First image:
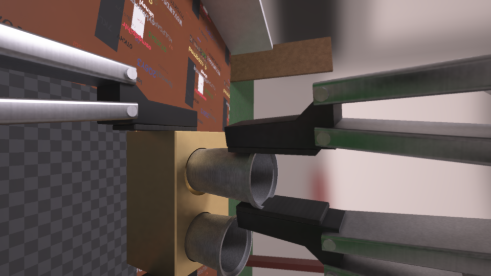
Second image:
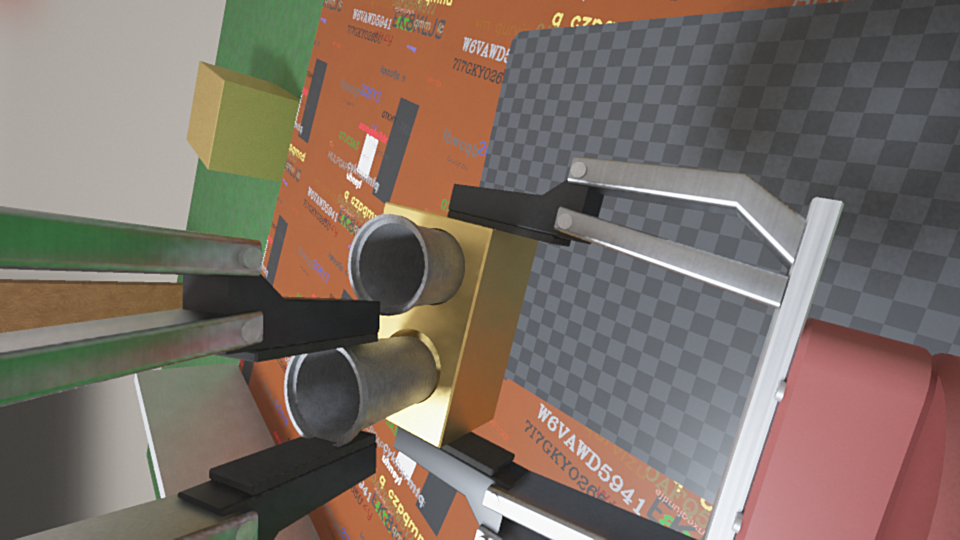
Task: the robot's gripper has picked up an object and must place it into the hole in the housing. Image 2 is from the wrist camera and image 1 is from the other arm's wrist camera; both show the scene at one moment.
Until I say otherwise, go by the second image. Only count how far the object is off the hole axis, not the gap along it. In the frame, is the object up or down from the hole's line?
It's down from the line in the frame.
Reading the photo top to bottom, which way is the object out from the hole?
Toward the bottom
